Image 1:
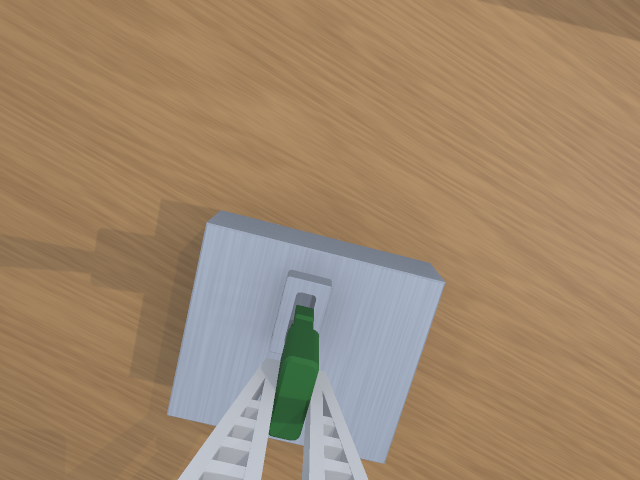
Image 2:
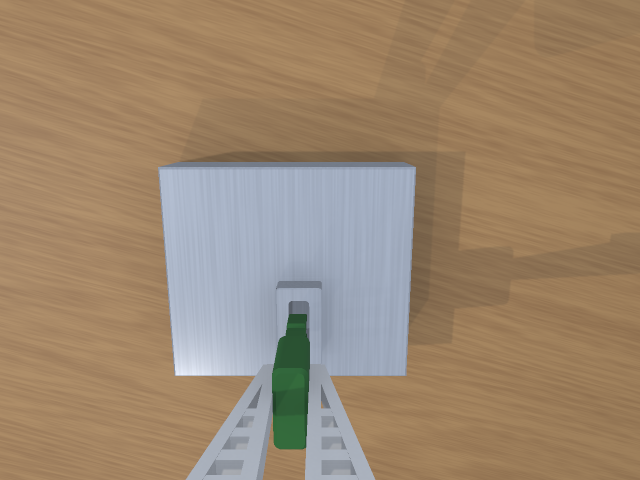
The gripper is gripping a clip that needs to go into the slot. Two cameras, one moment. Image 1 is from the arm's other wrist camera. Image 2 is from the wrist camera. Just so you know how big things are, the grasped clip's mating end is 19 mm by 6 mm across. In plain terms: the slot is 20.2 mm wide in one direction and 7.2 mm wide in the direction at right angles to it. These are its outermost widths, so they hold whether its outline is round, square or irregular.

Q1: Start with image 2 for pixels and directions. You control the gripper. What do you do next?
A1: It's lined up and straight, so guide it straight in.
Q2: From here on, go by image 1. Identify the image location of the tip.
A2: (299, 330)
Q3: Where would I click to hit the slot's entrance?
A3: (300, 320)
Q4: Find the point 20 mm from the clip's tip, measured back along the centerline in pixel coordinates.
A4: (296, 358)
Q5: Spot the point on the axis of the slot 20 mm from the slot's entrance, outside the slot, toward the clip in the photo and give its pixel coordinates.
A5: (297, 346)
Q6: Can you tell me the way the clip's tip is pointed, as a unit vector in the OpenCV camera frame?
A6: [0.00, -0.23, 0.97]
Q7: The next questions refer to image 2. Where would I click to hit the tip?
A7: (298, 338)
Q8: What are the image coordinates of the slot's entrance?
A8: (299, 327)
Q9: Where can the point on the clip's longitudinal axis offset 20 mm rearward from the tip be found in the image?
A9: (295, 367)
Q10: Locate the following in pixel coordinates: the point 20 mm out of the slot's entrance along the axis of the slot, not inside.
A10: (296, 354)
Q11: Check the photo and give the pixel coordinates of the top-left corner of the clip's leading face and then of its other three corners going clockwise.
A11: (288, 314), (306, 314), (307, 361), (289, 361)
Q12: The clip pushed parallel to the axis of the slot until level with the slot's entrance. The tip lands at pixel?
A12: (299, 327)
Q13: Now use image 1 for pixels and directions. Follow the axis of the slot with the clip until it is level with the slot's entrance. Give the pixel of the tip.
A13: (300, 320)
